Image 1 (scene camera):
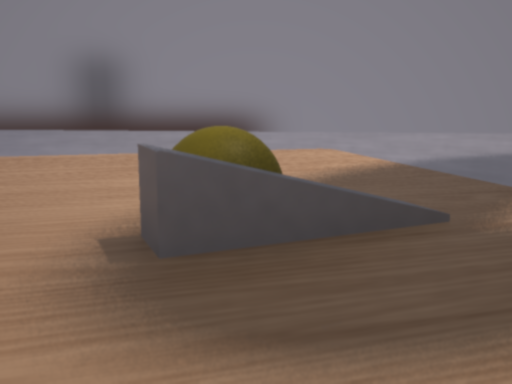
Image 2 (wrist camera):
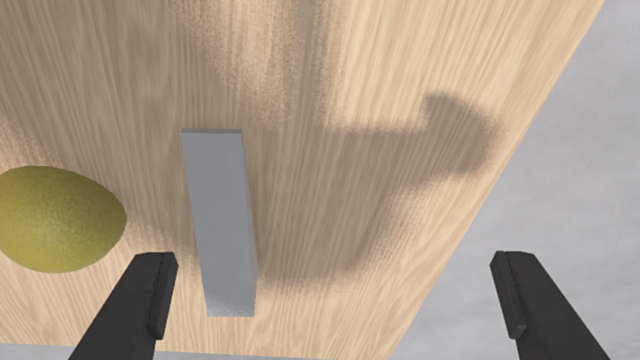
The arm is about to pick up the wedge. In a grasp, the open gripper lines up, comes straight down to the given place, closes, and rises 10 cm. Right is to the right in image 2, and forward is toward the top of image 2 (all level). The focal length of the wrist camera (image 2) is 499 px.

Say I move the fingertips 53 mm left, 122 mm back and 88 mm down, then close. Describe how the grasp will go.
It's held firmly, and lifts cleanly.
